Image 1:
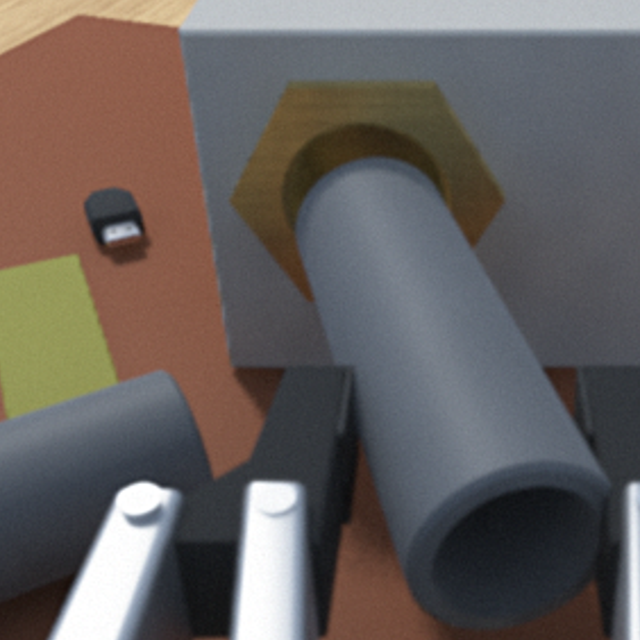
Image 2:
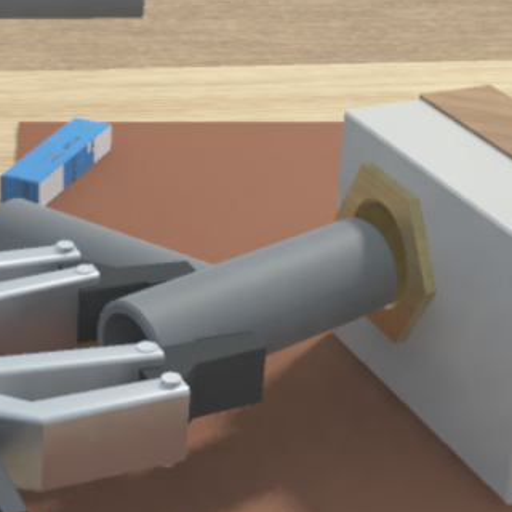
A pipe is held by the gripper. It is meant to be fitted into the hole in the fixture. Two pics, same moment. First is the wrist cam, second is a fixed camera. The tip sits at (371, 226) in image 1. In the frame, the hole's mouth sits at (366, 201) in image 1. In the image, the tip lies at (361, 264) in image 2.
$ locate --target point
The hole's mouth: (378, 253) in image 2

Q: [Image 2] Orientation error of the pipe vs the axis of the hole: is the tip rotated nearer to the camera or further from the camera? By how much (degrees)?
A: further, 14°

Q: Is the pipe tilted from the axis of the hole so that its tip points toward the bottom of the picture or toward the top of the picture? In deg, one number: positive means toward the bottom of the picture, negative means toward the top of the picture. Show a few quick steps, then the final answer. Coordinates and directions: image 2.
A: Tip at (361, 264)
50 mm back along its center line: (224, 316)
If it were straight, that would be at (195, 294)
The difference has a component of 26.8 px toward the bottom of the picture
At about 3.83 px/mm, that's 26.8 / 3.83 = 7.0 mm
Its back end leans asin(7.0 / 50) = 8° that way, so its tip points toward the top of the picture
=> -8
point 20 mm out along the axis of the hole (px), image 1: (357, 258)
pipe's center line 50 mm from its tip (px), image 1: (446, 393)
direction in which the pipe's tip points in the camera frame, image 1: [-0.28, -0.53, 0.80]
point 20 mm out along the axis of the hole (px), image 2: (313, 264)
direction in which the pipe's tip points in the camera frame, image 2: [0.79, -0.23, 0.57]
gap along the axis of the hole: 5.8 mm
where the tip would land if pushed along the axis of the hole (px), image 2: (379, 261)
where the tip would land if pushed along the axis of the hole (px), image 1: (373, 210)

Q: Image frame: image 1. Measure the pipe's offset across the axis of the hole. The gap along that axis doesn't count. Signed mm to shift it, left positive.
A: 1.4 mm

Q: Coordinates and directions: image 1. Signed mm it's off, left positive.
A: -1.4 mm

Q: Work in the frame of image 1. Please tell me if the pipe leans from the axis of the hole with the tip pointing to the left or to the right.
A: left

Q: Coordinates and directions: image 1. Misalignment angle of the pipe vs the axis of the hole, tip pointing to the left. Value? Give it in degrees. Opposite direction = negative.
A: 16
